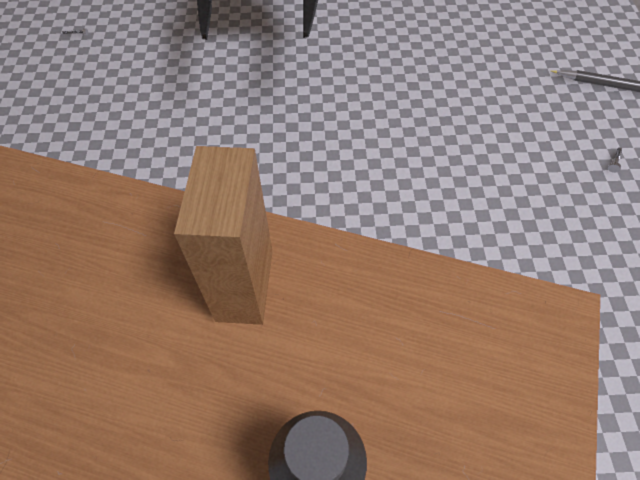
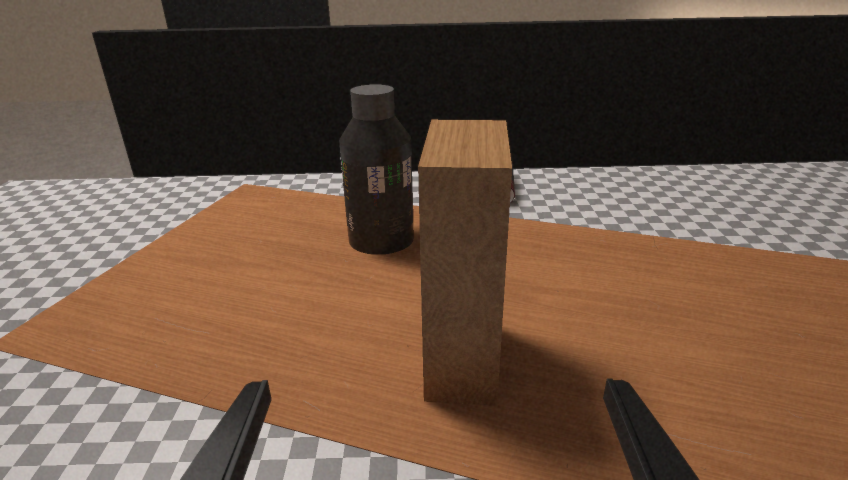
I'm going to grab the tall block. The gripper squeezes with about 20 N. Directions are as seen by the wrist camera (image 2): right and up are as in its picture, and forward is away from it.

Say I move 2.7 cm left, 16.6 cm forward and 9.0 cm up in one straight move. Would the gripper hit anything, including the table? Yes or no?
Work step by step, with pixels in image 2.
Path of the gripper's tip: (436, 388) to (374, 121)
Height above the table: 11.4 cm to 11.4 cm
After 10.9 cm, a finger hits the tall block at (488, 177).
Answer: Yes

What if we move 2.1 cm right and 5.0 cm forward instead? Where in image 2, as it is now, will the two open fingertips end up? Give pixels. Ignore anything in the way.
(390, 343) and (621, 341)

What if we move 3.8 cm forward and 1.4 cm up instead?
(309, 301) and (558, 299)
